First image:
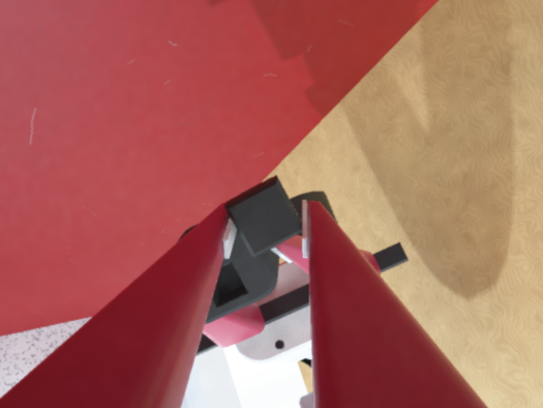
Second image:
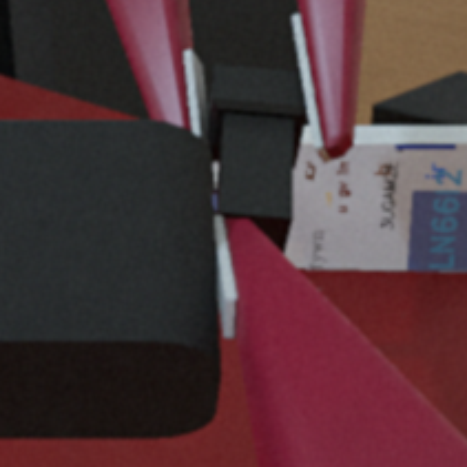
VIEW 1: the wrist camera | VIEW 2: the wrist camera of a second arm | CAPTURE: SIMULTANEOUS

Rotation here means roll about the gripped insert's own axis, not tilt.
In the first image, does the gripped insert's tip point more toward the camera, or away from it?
away
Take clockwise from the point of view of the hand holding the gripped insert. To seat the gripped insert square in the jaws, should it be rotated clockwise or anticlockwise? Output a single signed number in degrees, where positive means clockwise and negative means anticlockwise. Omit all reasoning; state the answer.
27
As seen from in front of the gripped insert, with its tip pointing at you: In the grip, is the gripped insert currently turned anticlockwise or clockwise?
clockwise
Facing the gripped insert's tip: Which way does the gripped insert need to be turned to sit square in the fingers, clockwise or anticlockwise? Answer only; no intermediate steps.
anticlockwise
